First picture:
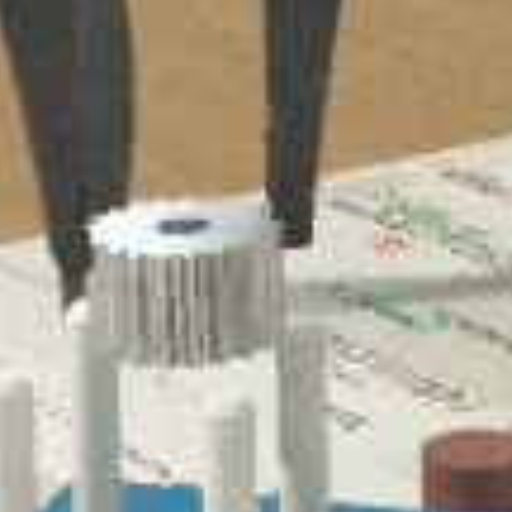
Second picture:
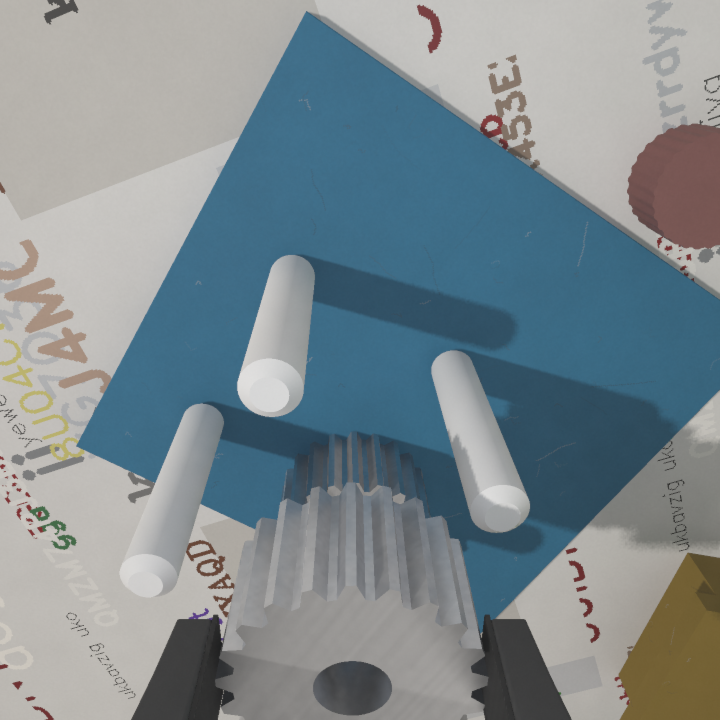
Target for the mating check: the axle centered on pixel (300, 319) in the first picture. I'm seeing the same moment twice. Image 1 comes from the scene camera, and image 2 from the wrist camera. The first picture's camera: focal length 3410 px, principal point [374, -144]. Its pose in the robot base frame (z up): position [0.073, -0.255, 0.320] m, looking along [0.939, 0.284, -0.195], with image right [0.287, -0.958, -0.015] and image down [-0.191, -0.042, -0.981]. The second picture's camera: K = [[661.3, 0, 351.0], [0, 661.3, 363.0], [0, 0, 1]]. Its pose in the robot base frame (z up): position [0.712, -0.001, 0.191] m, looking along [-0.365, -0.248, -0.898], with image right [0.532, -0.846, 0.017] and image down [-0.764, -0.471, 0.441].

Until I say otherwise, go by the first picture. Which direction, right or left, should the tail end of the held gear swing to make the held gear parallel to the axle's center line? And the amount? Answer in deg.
Right, 1 degree
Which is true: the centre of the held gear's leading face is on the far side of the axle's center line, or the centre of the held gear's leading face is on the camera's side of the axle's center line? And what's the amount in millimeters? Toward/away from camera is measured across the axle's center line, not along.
Camera's side, 14.8 mm
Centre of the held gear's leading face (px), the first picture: [187, 336]
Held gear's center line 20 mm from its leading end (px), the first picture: [182, 232]
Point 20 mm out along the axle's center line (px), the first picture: [298, 218]
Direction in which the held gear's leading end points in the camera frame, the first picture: [0.03, 0.98, 0.19]
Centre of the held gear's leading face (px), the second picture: [352, 575]
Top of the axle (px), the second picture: [502, 517]
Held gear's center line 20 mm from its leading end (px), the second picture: [352, 681]
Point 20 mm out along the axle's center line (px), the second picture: [535, 613]
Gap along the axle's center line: 2.5 mm
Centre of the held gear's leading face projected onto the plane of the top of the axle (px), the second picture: [352, 564]
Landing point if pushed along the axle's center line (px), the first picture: [187, 349]
